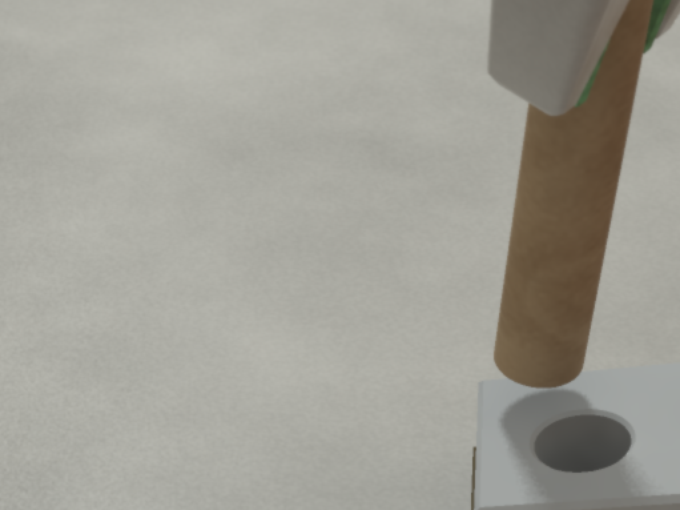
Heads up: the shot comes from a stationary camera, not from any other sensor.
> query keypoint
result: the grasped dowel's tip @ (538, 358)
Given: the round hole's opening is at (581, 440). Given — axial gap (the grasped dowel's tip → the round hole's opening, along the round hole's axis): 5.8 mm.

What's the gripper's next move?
Tilt the grasped dowel's rear end 12° left and 7° away from the camera, pivoting on its tip. Shift the grasped dowel 3.9 mm right and 9.9 mm towards the camera. Then push it straight in.
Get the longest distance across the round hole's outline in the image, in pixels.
97 px
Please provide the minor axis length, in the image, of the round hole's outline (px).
57 px
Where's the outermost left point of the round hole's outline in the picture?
(533, 445)
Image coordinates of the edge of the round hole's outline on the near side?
(585, 469)
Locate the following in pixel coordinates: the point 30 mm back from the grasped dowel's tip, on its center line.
(571, 159)
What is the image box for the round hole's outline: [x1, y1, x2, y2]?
[534, 411, 630, 469]
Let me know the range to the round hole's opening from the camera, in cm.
21.2 cm
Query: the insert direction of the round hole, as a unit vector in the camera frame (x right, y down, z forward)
[0.26, 0.79, 0.56]
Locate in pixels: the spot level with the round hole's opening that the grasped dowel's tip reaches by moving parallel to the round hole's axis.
(543, 395)
